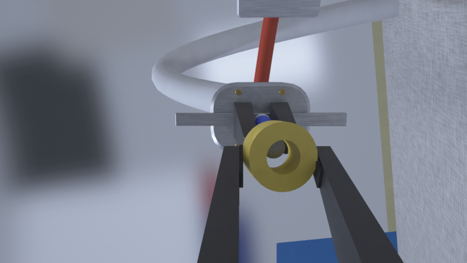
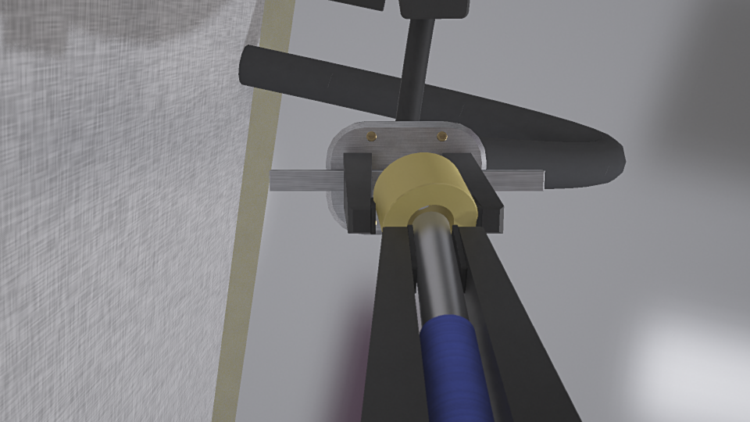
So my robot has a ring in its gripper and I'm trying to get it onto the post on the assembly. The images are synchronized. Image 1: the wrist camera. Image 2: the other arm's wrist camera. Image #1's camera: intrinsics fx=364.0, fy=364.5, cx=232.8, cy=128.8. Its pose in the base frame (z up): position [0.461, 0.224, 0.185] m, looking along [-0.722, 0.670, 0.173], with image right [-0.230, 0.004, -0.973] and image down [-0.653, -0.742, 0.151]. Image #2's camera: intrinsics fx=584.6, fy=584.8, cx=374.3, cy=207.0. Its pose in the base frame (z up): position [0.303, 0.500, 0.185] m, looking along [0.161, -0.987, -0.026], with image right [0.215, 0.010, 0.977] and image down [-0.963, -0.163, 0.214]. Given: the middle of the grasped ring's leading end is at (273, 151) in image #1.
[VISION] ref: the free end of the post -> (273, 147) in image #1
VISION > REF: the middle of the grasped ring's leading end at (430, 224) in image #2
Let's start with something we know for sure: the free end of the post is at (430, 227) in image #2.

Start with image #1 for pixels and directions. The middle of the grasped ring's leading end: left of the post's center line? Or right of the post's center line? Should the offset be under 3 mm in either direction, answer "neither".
neither
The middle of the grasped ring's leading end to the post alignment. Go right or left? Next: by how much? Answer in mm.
right, 0.5 mm
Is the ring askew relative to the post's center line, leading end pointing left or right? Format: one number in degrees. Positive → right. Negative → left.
-9
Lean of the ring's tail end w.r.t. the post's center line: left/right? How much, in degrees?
right, 9°
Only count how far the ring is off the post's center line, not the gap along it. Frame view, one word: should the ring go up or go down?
up
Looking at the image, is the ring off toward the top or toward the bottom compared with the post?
It's off toward the bottom of the image.
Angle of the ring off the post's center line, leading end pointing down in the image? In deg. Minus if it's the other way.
+5
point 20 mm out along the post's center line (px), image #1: (277, 156)
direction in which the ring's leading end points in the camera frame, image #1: [-0.13, -0.06, 0.99]
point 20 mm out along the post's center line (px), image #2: (425, 194)
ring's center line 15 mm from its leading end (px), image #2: (419, 196)
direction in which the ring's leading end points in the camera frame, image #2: [0.15, 0.57, -0.81]
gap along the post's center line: 4.1 mm
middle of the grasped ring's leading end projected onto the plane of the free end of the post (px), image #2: (431, 232)
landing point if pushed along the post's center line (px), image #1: (272, 150)
